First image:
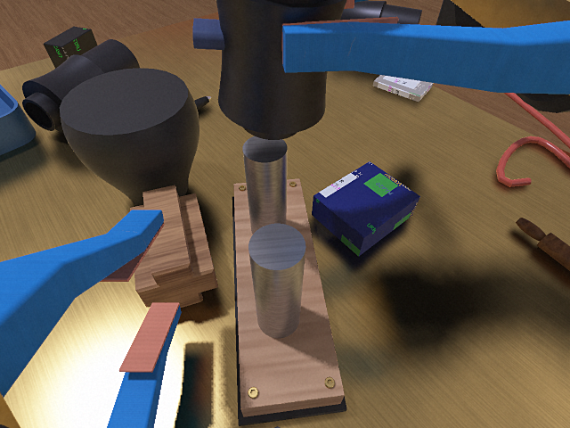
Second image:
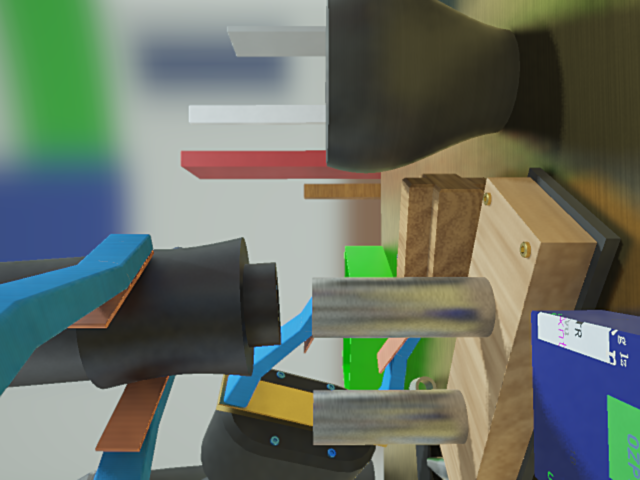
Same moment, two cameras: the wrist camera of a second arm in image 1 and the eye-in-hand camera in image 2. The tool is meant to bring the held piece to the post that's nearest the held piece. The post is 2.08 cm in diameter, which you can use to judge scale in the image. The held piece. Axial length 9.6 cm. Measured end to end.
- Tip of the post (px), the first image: x=265, y=147
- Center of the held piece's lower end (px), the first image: x=270, y=121
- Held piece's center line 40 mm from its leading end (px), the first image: x=277, y=29
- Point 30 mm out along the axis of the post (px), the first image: x=262, y=88
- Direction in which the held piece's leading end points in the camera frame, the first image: [-0.11, 0.64, 0.76]
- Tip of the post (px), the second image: x=312, y=307
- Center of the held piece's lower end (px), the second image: x=278, y=303
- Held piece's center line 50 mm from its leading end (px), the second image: x=126, y=314
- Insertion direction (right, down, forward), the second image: [1.00, 0.00, 0.01]
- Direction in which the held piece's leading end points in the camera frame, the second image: [1.00, -0.07, 0.07]
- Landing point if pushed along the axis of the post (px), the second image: x=312, y=302
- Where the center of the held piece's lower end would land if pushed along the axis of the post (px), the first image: x=271, y=141

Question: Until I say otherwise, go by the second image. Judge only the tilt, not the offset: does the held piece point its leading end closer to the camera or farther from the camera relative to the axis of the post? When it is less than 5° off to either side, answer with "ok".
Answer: ok

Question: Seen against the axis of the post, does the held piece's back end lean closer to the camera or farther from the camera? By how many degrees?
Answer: Closer, 3°

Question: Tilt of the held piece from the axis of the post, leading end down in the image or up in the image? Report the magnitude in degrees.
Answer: Up, 4°

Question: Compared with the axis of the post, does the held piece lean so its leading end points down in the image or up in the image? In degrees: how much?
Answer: Up, 4°

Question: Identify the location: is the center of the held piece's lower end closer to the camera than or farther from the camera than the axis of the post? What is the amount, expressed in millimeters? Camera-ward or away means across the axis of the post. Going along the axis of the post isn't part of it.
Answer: Closer, 5.6 mm

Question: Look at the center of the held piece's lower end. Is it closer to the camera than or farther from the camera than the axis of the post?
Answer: Closer
